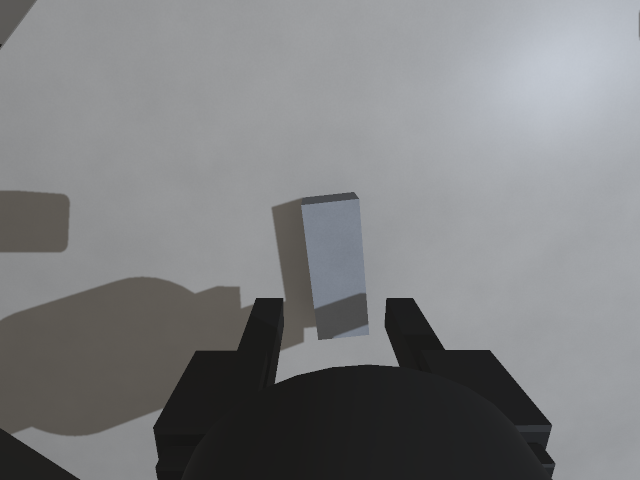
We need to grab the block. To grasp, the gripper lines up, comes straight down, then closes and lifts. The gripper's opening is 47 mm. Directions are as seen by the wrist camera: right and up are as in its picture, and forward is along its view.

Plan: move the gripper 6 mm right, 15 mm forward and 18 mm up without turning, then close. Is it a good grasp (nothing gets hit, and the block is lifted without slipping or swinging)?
Yes.

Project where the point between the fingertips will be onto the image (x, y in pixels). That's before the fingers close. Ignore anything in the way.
[344, 270]

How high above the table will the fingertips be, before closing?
13 mm

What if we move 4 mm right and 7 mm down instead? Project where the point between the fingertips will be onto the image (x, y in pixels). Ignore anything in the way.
[343, 326]

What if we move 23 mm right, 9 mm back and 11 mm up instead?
[388, 289]

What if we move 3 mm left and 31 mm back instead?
[329, 329]

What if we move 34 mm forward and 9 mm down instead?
[331, 314]
